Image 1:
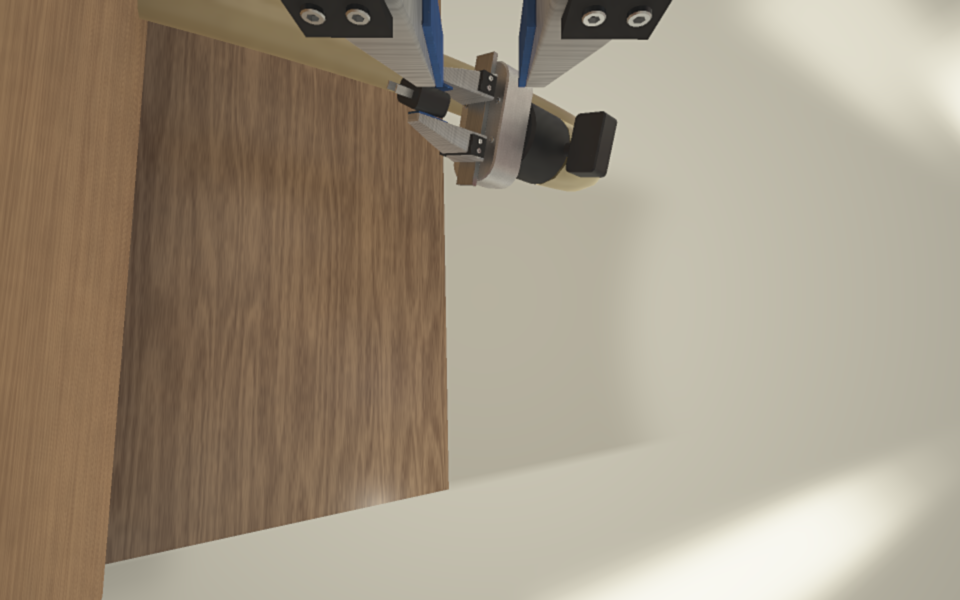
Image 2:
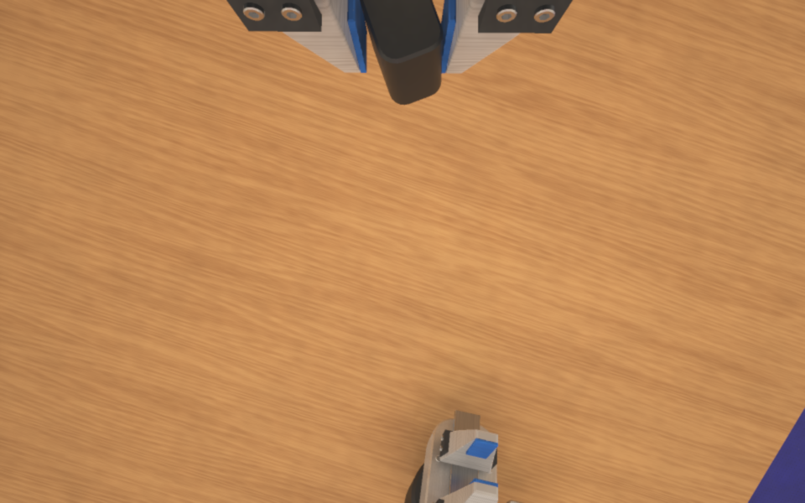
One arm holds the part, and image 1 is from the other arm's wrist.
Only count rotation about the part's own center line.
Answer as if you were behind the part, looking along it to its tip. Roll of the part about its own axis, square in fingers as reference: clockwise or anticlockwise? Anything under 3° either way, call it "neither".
Anticlockwise
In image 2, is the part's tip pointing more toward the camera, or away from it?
Away
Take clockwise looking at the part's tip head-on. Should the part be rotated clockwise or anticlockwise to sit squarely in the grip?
Anticlockwise
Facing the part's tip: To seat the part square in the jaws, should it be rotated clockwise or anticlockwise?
Anticlockwise
